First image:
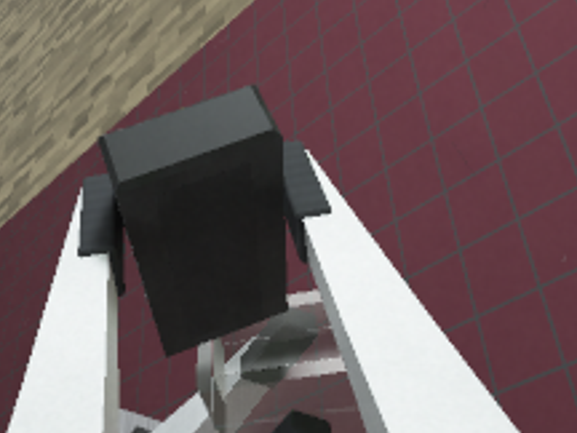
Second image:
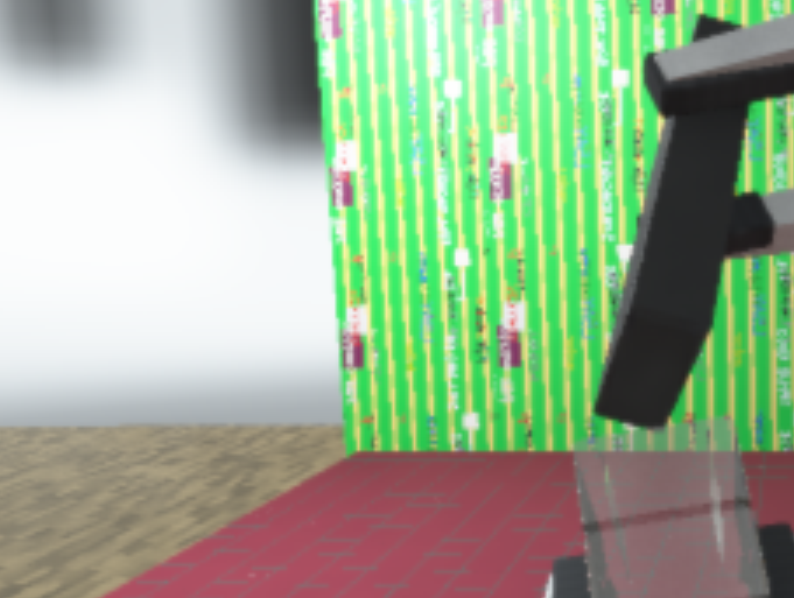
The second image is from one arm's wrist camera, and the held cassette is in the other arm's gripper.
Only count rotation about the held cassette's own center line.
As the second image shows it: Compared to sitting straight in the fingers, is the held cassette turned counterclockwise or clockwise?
Clockwise
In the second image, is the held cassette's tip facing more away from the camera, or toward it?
Toward
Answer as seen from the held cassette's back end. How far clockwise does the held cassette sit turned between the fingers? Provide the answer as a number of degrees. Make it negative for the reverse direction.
-11
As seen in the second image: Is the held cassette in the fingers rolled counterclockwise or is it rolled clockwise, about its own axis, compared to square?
Clockwise
